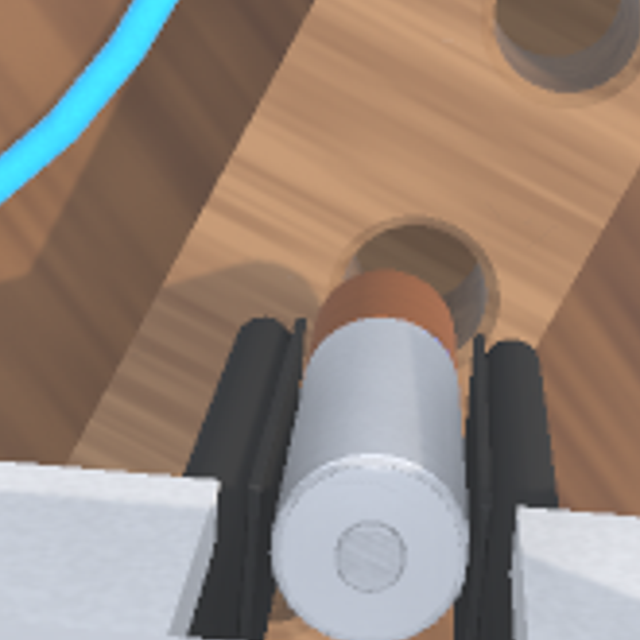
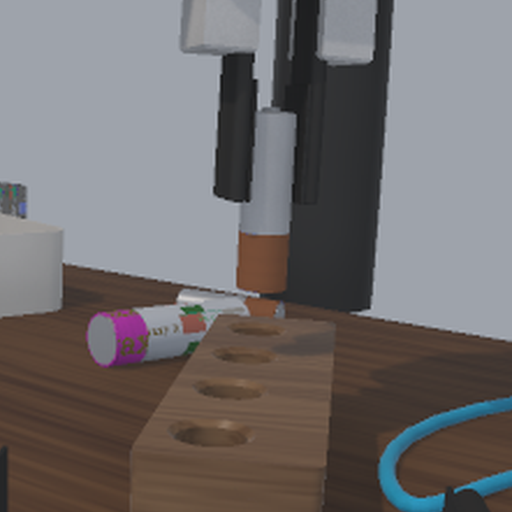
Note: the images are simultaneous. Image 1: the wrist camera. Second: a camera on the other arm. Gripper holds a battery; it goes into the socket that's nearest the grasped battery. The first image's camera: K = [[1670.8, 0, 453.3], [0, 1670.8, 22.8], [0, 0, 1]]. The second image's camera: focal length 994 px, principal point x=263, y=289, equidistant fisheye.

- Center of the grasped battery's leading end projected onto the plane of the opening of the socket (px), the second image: x=256, y=357
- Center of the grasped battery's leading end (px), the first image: x=384, y=337
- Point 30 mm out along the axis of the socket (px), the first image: x=406, y=398
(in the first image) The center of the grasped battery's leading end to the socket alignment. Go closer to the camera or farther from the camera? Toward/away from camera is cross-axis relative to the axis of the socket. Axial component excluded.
Farther
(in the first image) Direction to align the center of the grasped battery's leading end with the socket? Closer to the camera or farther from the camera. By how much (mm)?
2.3 mm farther
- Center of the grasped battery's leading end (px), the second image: x=260, y=288
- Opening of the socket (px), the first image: x=413, y=299
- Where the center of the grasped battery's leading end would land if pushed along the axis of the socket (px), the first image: x=391, y=277
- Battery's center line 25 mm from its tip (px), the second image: x=265, y=201
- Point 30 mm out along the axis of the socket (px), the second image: x=251, y=252
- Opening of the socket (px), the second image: x=244, y=355
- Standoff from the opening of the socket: 20.0 mm
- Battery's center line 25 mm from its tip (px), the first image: x=378, y=426
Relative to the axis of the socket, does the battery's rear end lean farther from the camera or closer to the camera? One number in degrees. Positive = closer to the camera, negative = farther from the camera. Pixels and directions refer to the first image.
+1.9
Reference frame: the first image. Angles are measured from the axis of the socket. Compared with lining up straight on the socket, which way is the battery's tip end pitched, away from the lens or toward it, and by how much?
Away from the lens, 1.9°
